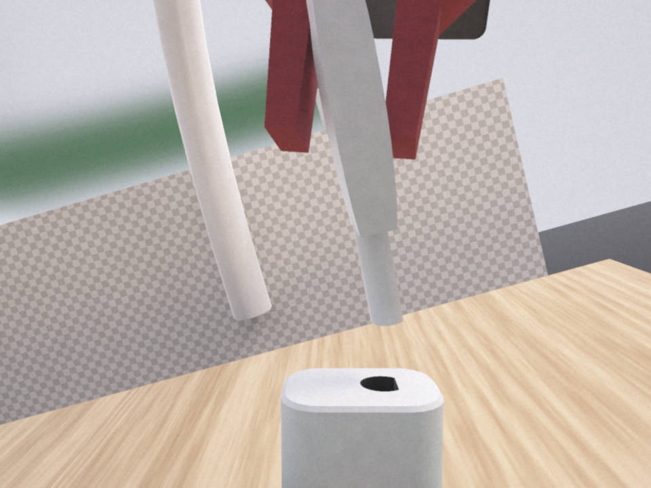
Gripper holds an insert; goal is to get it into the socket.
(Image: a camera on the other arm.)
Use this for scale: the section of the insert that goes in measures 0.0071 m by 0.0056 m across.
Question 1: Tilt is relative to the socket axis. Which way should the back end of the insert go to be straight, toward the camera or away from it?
Away from the camera, by 10°.
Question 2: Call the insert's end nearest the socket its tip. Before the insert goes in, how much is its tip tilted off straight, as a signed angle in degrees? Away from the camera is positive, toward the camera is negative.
+10°
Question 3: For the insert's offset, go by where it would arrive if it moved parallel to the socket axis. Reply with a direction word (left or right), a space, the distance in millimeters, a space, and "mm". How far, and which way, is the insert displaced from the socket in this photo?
right 1.2 mm
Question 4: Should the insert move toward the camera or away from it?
toward
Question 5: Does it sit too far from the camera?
Yes.
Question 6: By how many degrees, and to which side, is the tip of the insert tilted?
10° to the right
